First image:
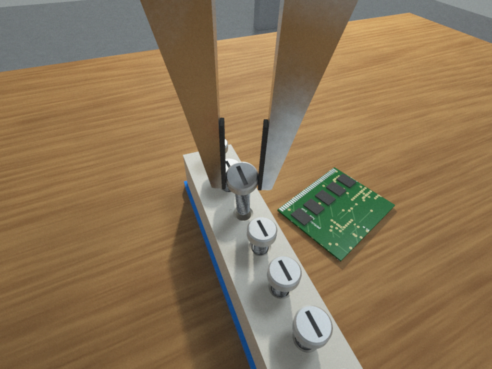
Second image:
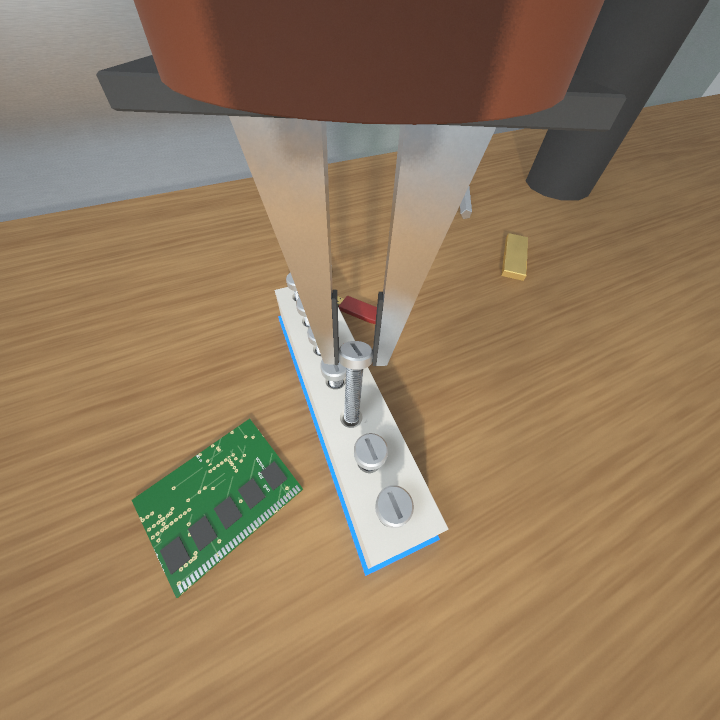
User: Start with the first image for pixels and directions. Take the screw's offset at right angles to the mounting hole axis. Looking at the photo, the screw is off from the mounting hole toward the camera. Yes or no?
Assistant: No

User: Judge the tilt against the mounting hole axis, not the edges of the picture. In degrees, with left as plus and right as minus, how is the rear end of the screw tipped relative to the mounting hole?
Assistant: +1.6°

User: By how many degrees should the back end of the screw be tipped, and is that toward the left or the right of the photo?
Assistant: 1.6°, toward the right.

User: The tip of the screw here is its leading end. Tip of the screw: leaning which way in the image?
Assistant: Right

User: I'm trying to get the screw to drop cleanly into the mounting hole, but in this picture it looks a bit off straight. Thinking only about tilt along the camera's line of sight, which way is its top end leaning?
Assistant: Toward the camera

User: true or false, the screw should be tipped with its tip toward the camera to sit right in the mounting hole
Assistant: true

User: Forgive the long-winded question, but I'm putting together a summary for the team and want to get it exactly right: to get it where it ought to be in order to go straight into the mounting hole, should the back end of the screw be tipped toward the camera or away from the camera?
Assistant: Away
